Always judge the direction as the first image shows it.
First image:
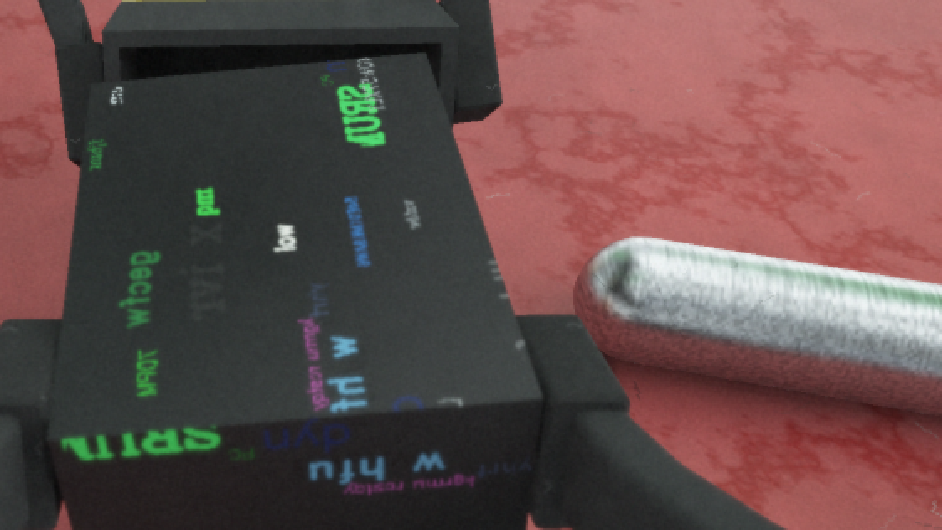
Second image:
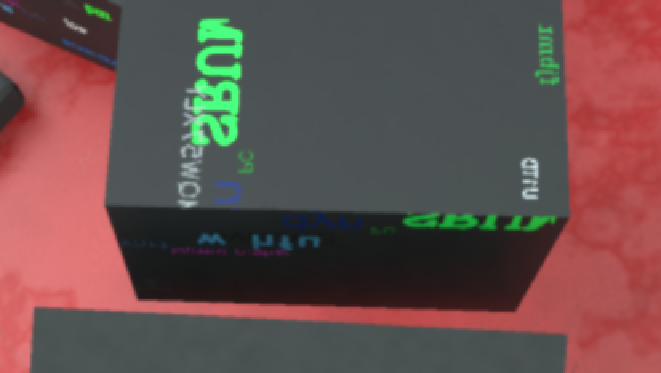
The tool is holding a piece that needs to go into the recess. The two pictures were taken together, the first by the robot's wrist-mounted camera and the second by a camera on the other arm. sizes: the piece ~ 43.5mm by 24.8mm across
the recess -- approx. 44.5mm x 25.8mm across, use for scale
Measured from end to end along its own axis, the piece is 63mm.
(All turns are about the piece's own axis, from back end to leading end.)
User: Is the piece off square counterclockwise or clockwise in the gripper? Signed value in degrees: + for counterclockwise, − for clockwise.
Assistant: 4
